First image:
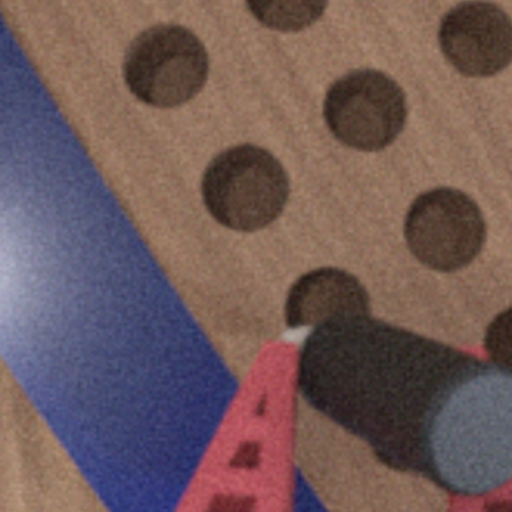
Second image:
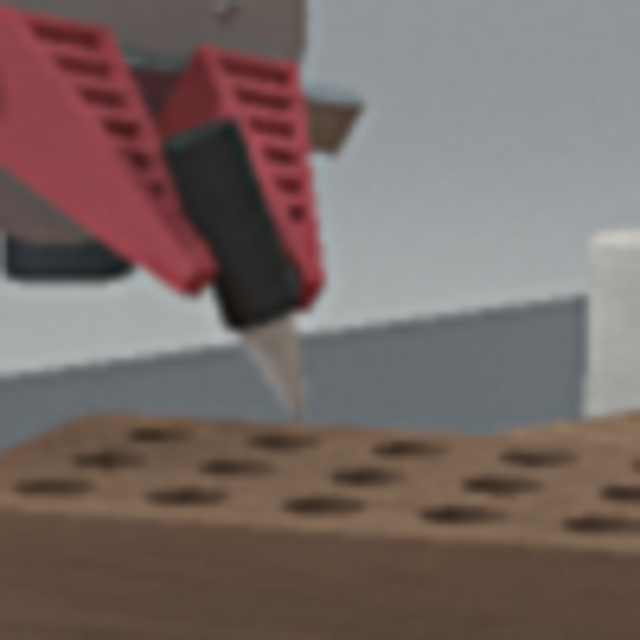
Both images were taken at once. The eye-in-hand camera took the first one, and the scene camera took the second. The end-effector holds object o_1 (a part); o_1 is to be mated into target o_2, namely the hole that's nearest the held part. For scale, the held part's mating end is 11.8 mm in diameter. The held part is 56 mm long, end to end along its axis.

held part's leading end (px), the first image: [290, 336]
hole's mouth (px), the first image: [328, 310]
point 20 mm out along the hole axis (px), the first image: [349, 310]
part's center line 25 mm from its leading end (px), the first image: [359, 371]
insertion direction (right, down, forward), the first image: [-0.22, 0.08, 0.97]
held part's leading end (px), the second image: [300, 419]
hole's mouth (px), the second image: [284, 442]
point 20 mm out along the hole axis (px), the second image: [283, 333]
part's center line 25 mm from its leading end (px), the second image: [255, 292]
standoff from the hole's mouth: 0.3 cm
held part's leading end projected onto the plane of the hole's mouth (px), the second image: [300, 434]
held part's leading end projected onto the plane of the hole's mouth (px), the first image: [287, 336]

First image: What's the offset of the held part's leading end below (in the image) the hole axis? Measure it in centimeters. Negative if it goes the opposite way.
0.4

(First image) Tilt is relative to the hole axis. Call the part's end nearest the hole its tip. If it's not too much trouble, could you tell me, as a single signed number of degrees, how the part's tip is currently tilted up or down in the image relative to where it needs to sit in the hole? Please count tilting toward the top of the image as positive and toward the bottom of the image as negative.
+9.8°

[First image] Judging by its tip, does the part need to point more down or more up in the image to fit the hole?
down

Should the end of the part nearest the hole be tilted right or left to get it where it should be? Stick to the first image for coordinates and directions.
right

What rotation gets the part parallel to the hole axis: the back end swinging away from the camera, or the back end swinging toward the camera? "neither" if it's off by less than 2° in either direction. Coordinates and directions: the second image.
neither

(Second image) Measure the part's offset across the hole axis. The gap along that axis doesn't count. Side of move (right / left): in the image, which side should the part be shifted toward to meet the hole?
Left

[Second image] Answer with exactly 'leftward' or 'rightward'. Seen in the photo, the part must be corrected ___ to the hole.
leftward
